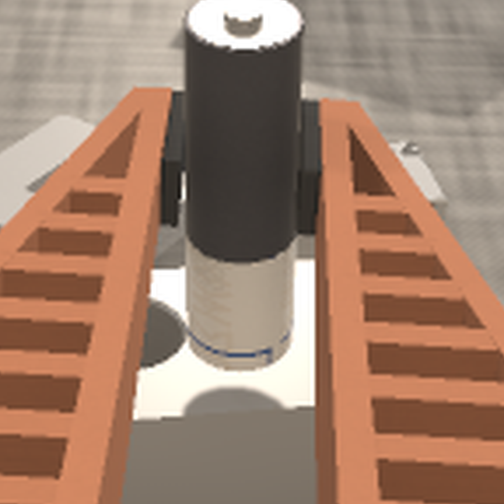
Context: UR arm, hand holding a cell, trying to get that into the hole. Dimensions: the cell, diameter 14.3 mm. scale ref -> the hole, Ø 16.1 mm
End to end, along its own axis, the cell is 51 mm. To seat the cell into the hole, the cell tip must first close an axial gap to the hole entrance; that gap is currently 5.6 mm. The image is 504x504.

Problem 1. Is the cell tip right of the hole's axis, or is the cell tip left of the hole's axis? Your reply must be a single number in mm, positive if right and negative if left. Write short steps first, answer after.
Lower end at (239, 336), hole at (125, 331)
Gap along the axis ≈ 5.6 mm
Pushed straight in, it lands at (238, 370)
Its miss has a component of 113.4 px right
Scale that way ≈ 7.24 px/mm
Offset = 113.4 / 7.24 = 15.7 mm
=> 15.7
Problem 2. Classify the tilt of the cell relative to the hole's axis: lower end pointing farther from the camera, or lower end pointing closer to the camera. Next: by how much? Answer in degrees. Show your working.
Lower end at (239, 336)
50 mm back along its center line: (243, 18)
If it were straight, that would be at (256, 3)
The difference has a component of 13.9 px closer to the camera
At about 3.72 px/mm, that's 13.9 / 3.72 = 3.7 mm
Its tail end leans asin(3.7 / 50) = 4° that way, so its lower end points farther from the camera
=> 4 deg farther
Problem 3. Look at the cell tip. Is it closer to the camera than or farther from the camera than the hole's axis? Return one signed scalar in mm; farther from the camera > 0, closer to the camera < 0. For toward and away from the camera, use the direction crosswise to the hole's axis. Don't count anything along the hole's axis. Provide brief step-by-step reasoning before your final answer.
Lower end at (239, 336), hole at (125, 331)
Gap along the axis ≈ 5.6 mm
Pushed straight in, it lands at (238, 370)
Its miss has a component of 36.0 px closer to the camera
Scale that way ≈ 4.57 px/mm
Offset = 36.0 / 4.57 = 7.9 mm
=> -7.9
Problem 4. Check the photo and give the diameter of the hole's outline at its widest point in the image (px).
115
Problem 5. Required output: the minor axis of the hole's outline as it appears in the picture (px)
71
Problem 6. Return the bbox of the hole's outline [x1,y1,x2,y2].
[68, 297, 182, 368]
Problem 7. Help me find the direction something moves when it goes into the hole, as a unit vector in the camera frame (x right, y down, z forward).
[-0.04, 0.89, 0.45]
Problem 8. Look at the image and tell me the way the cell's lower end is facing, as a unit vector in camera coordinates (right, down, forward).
[-0.01, 0.85, 0.52]
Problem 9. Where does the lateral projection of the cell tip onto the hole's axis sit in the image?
(125, 298)
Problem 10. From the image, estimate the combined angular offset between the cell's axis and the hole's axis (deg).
5
